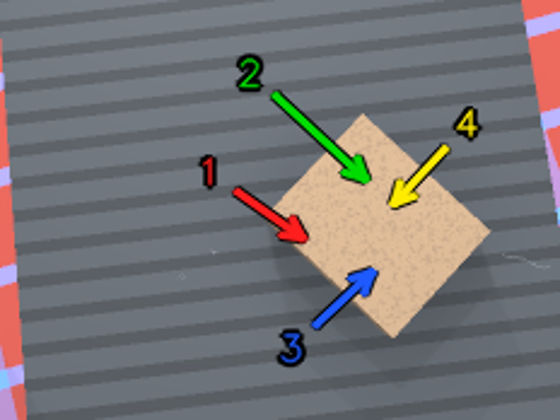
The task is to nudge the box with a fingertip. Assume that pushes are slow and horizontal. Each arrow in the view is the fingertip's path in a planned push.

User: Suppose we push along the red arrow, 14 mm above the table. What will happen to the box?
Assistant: It slides, and turns counterclockwise by about 15° (seen from above).
